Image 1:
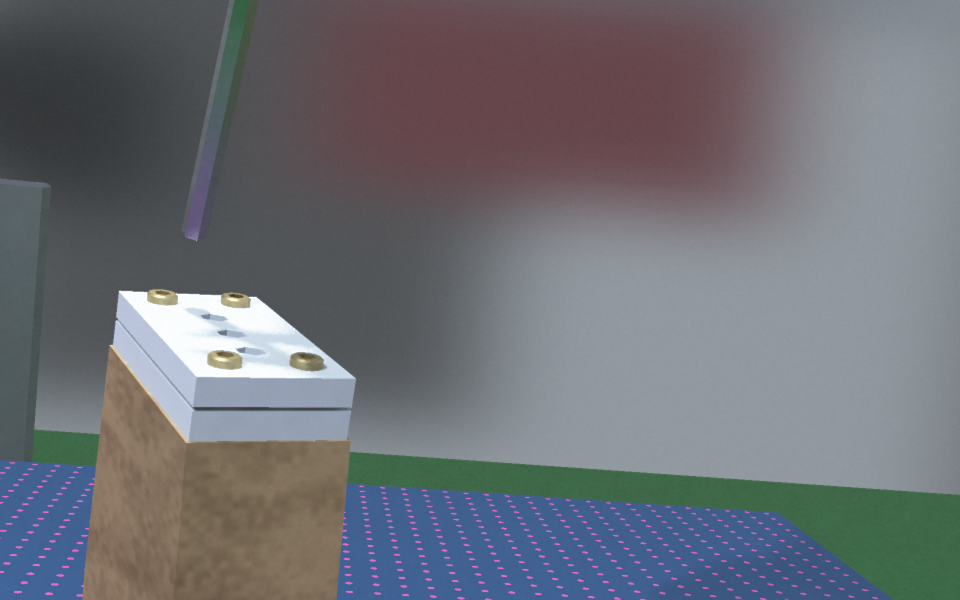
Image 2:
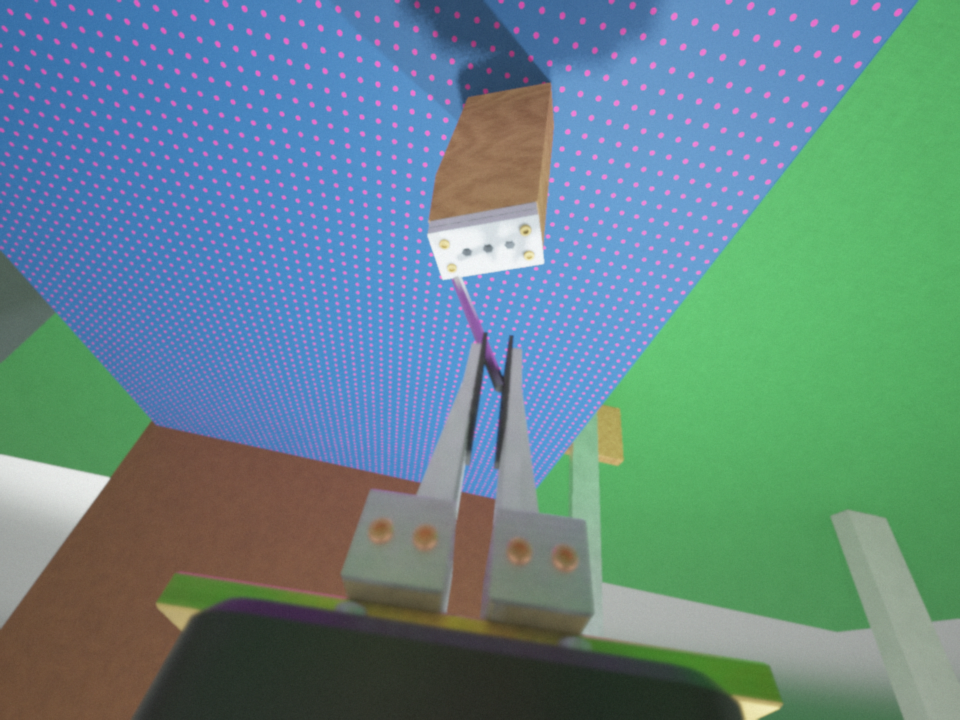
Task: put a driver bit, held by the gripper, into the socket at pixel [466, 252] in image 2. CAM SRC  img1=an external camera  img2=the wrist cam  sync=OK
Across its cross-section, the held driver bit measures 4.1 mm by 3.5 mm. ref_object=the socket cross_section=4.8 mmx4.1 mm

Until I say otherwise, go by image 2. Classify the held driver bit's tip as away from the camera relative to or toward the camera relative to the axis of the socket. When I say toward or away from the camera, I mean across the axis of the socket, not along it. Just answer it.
Away
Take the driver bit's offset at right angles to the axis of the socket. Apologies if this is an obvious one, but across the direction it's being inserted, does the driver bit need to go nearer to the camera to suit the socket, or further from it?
nearer
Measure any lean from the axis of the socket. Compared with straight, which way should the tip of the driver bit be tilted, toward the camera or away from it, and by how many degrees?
Toward the camera, 4°
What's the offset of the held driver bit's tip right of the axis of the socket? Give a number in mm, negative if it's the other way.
-3.6
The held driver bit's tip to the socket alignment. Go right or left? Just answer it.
Right
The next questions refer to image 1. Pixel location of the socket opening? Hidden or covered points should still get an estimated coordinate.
(214, 316)
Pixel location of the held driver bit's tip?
(193, 234)
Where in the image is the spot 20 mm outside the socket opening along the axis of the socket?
(231, 191)
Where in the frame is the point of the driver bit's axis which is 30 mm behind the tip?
(232, 56)
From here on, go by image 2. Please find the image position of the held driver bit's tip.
(456, 279)
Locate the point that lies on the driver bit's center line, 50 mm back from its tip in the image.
(493, 368)
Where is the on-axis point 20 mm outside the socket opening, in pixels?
(465, 283)
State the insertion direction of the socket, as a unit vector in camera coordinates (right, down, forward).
[0.02, -0.76, 0.65]
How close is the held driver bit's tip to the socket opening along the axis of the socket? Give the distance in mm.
11.8 mm
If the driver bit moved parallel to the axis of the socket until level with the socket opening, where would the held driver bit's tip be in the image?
(457, 260)
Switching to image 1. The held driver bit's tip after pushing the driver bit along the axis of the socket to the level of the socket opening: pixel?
(184, 307)
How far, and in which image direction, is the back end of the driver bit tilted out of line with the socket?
5° to the right
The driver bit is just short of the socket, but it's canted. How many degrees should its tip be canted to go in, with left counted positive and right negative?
-5°
